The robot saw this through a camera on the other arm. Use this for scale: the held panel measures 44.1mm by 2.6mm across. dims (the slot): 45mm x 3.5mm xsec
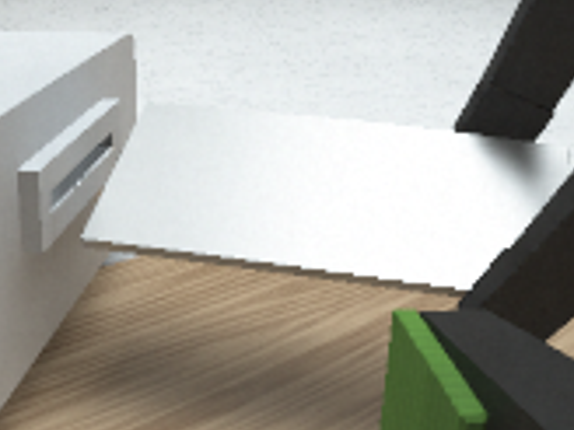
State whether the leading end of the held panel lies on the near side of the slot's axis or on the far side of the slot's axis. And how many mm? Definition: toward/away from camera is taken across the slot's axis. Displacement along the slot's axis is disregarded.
Unclear from this view: somewhere between 10.0 mm to the near side and 2.0 mm to the far side. I'd look again from closer, or from another side.
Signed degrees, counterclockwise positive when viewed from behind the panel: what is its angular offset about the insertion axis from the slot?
+24
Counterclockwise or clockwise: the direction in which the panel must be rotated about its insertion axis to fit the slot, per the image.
clockwise
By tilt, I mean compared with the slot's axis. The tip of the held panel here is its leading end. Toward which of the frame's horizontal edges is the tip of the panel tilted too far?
Toward the top edge
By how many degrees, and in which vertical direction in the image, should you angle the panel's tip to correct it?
2° down
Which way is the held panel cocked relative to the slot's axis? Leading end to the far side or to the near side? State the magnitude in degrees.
Far side, 5°
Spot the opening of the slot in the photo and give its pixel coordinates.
[85, 167]
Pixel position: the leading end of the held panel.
[116, 169]
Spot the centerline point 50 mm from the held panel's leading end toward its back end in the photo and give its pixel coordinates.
[352, 195]
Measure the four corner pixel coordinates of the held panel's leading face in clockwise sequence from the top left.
[146, 101], [147, 110], [82, 247], [79, 238]
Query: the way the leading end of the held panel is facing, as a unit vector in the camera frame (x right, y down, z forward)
[-0.95, -0.14, 0.29]
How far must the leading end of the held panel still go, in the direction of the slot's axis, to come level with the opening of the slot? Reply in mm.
6.8 mm
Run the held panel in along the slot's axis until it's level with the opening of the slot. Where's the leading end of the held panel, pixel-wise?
[85, 167]
